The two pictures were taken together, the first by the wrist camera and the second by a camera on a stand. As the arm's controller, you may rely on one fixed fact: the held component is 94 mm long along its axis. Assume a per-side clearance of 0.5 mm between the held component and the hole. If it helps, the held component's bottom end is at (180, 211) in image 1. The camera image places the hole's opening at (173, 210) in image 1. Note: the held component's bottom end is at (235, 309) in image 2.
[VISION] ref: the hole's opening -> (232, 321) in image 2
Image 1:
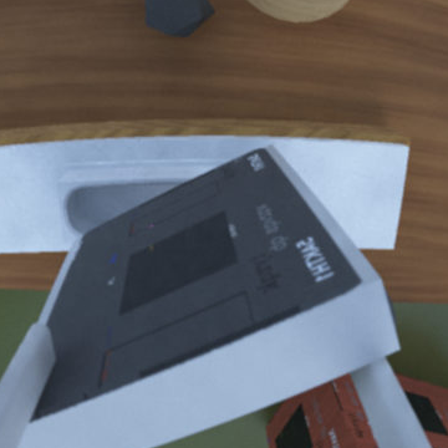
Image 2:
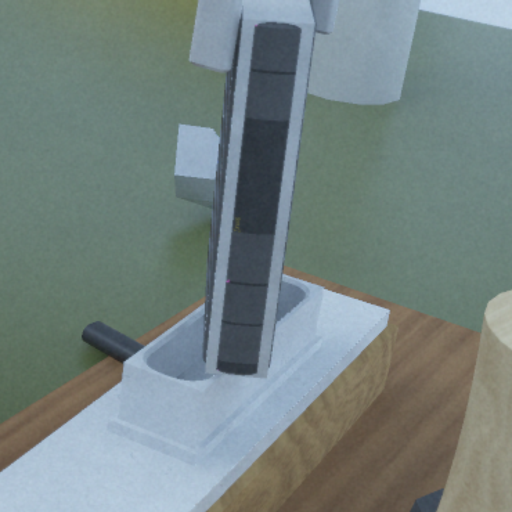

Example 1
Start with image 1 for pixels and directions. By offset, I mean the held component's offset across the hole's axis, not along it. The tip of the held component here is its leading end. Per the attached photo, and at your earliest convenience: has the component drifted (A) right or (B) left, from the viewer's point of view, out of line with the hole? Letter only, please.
A
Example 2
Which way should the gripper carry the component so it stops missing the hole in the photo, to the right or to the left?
It should carry it to the left.
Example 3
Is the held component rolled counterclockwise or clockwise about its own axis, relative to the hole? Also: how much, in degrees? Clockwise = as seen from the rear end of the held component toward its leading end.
26° counterclockwise
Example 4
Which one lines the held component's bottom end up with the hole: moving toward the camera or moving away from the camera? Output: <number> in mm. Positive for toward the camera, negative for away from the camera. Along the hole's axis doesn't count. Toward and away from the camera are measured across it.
-1.8
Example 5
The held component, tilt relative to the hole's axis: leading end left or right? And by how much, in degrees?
2° left
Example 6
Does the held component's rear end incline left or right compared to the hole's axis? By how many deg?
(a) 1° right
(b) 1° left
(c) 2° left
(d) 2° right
d
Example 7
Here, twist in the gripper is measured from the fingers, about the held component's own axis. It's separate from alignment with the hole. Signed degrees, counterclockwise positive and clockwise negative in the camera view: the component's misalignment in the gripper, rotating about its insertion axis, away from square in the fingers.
26°
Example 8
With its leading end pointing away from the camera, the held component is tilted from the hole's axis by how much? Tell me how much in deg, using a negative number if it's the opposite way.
-2
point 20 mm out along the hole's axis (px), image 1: (171, 230)
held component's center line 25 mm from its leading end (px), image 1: (180, 240)
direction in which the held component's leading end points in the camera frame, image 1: [-0.05, -0.50, 0.86]
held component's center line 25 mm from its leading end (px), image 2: (245, 231)
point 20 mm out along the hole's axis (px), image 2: (242, 260)
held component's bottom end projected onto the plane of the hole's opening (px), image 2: (233, 326)
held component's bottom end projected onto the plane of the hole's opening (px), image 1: (180, 206)
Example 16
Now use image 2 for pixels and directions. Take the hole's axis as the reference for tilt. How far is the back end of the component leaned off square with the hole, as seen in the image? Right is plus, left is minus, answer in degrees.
-2°
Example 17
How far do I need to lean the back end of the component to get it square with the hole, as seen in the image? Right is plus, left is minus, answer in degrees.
2°
